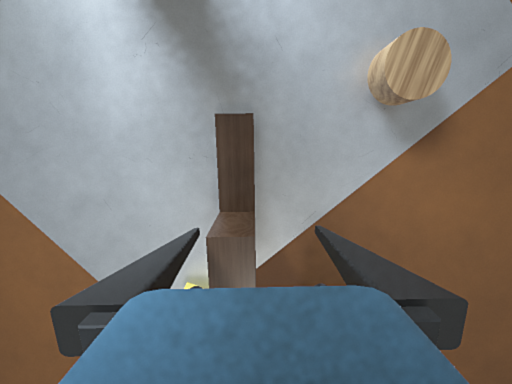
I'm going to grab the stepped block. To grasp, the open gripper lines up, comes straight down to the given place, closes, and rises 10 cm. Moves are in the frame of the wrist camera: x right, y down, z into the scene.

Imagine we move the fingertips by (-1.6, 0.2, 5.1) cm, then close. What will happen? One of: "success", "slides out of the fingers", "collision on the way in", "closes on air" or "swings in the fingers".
success

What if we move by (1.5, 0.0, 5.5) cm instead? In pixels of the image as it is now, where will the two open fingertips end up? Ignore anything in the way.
(230, 220) and (314, 219)

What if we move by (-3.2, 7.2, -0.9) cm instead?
(145, 349) and (268, 346)

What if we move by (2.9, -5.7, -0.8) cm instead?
(242, 143) and (364, 140)

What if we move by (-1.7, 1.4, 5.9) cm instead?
(197, 235) and (279, 233)
